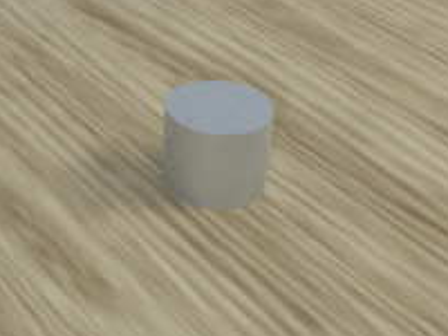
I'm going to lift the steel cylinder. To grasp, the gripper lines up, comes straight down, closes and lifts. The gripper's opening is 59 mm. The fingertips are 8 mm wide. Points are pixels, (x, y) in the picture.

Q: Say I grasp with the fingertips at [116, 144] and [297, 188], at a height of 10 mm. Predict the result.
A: It's held firmly, and lifts cleanly.
